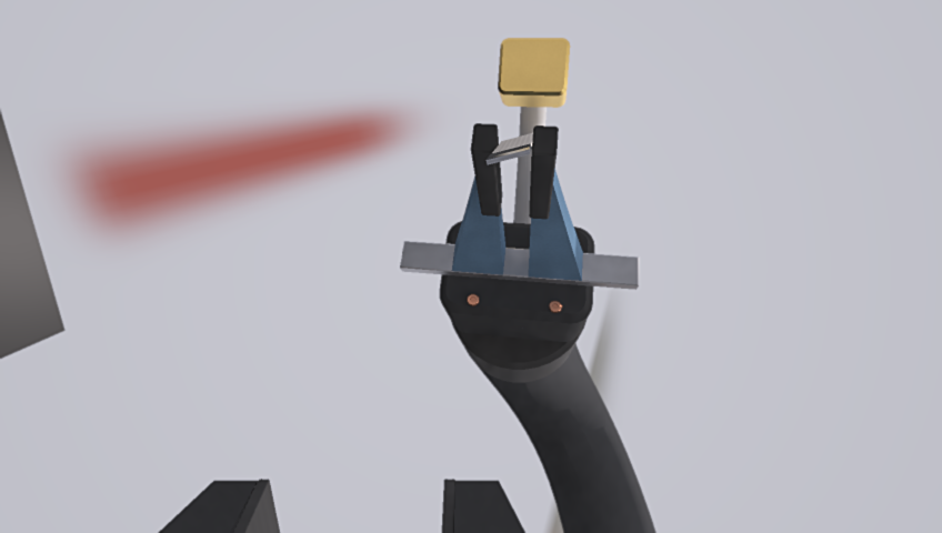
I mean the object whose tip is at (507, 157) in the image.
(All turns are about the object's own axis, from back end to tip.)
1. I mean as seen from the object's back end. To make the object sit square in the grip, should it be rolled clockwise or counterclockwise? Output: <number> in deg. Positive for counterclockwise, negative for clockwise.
+16.6

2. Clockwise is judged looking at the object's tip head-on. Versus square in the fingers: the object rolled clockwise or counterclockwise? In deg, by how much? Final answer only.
16.6 degrees counterclockwise

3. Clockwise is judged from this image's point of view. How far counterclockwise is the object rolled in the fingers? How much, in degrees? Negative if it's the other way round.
+16.6

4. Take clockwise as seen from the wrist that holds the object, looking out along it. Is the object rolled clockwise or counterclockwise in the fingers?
Clockwise
